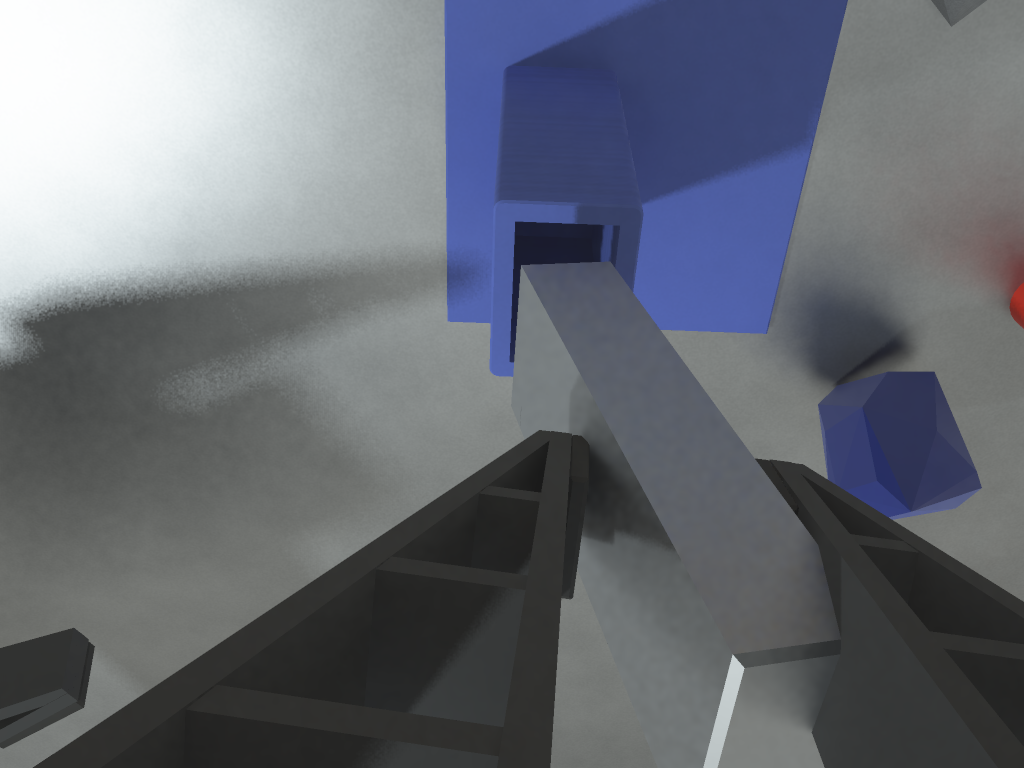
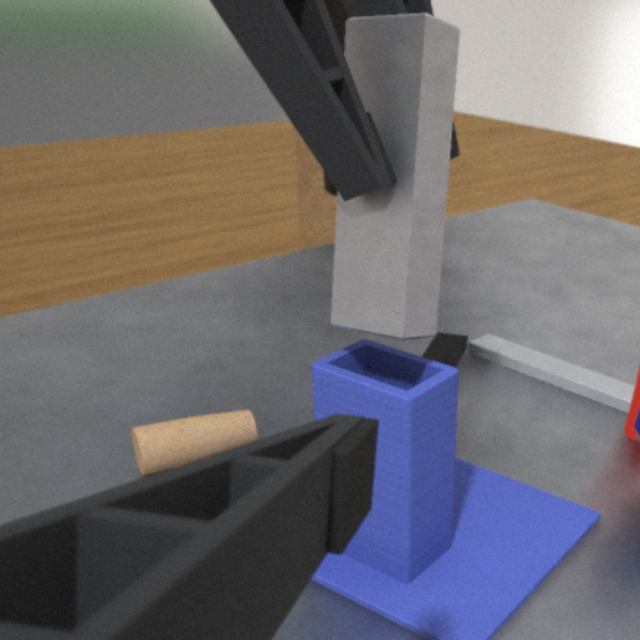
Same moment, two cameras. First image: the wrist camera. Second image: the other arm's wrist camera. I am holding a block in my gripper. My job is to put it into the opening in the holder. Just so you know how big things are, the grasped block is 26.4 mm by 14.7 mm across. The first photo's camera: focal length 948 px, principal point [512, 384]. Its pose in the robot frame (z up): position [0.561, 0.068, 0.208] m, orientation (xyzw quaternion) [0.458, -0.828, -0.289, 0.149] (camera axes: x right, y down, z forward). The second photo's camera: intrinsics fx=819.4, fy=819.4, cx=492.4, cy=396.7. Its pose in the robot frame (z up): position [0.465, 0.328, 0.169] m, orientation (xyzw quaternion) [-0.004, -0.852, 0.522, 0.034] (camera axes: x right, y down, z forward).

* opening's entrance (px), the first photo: [561, 297]
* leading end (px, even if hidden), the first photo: [557, 333]
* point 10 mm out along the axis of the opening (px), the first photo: [563, 329]
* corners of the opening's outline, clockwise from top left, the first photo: [515, 221], [620, 225], [603, 365], [509, 362]
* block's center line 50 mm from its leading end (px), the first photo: [662, 527]
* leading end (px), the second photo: [383, 332]
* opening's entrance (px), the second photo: [385, 366]
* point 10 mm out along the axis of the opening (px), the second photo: [385, 334]
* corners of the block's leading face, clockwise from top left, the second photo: [335, 327], [365, 324], [431, 337], [402, 340]
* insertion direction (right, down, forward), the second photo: [-0.05, 0.89, 0.45]
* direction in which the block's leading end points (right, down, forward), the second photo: [-0.09, 0.97, 0.21]
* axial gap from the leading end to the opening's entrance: 11.1 mm
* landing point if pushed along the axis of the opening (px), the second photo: [383, 367]
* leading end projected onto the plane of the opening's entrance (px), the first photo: [556, 297]
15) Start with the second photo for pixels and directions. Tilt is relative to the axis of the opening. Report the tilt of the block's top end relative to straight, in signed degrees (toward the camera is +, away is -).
-14°
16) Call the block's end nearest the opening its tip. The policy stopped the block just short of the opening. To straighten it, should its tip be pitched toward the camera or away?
Its tip should be pitched away from the camera.
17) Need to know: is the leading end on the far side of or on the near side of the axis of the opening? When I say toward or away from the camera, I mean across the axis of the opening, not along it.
near side
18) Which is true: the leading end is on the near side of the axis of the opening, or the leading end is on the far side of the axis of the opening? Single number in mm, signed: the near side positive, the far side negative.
0.8
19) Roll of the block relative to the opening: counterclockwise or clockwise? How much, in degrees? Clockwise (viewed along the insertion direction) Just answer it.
clockwise, 2°
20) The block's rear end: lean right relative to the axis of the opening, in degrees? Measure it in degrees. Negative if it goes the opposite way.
4
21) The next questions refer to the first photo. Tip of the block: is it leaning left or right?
Left.
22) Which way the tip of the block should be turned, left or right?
It should be turned to the right.
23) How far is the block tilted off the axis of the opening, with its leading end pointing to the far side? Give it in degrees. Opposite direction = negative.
5
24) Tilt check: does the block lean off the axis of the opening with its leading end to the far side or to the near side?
far side
